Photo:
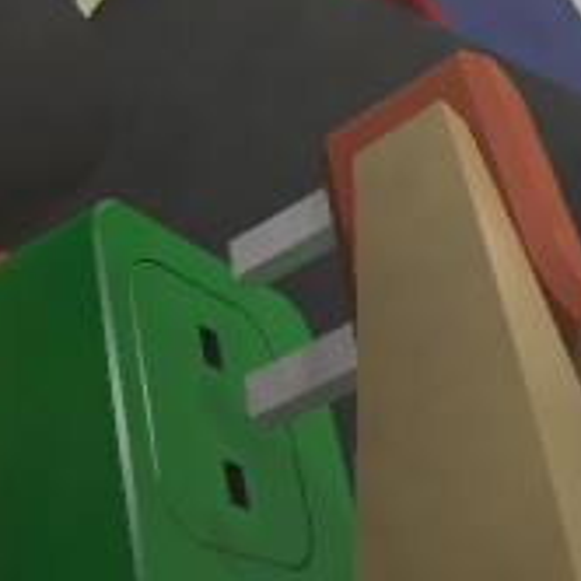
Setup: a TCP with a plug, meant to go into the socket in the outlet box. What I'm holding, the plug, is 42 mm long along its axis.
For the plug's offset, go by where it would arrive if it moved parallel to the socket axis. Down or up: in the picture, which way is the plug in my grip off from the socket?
up

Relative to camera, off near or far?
Near

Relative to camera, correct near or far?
Far

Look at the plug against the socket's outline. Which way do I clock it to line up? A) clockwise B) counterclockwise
B

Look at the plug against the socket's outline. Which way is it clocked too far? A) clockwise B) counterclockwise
A

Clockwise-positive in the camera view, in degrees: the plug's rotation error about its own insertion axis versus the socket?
9.2°
